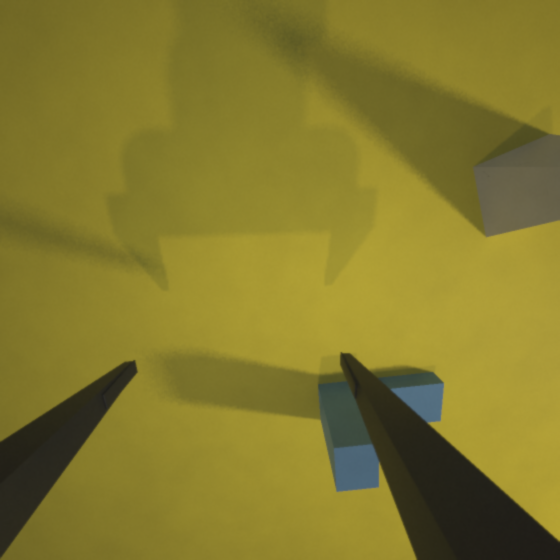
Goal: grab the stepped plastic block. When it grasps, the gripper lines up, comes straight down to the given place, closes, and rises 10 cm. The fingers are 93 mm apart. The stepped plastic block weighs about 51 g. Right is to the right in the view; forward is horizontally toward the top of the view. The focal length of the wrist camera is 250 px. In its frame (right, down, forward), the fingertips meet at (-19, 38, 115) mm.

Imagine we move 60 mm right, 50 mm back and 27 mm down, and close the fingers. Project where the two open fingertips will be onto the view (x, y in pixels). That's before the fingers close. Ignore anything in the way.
(270, 407) and (418, 400)

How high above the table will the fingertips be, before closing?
20 mm

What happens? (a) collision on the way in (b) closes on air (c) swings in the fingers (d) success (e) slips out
d

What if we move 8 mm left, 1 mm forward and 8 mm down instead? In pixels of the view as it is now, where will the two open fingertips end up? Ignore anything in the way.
(128, 353) and (319, 346)

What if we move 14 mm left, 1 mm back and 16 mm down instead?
(126, 348) and (306, 341)

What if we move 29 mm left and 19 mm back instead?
(80, 402) and (277, 394)

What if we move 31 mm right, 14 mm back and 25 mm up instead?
(191, 437) and (434, 426)

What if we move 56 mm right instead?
(260, 364) and (459, 356)
